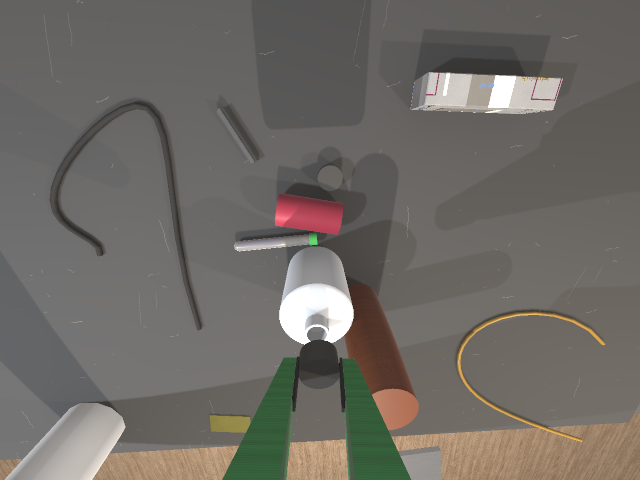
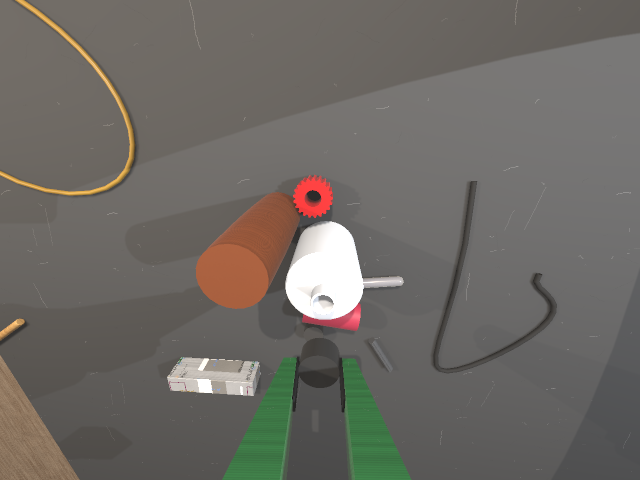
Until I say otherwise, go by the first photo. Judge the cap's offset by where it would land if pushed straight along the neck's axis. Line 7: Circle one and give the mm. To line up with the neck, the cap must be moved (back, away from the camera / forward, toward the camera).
Back, away from the camera, 11 mm
